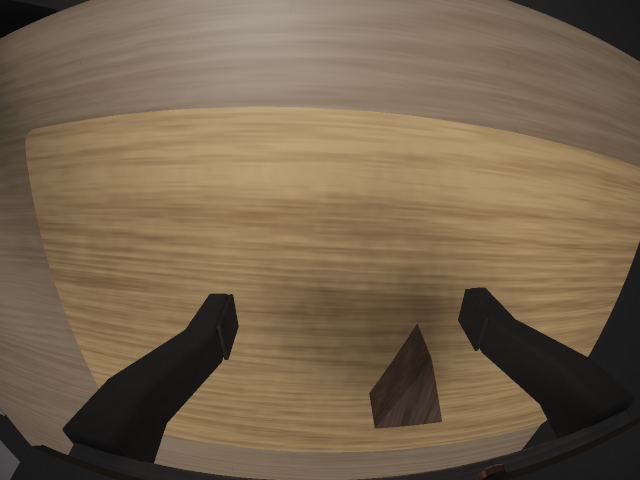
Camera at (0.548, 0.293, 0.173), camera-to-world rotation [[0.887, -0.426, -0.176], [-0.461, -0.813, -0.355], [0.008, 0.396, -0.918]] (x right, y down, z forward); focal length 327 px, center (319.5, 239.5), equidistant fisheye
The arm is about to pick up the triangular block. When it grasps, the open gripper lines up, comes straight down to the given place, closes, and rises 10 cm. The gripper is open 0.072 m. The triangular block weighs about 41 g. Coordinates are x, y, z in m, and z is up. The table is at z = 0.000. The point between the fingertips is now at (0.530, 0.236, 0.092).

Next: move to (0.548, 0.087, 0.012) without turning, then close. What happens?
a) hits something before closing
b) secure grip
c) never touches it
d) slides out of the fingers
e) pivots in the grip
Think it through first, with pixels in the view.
Open fingertips: (397, 381) and (483, 370)
Their height above the table: 0.012 m
Way in: a finger hits the triangular block at (401, 410).
Answer: a

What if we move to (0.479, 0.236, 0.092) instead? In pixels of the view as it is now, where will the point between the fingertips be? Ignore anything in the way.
(220, 361)

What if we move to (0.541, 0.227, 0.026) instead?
(367, 236)

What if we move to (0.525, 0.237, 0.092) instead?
(334, 314)
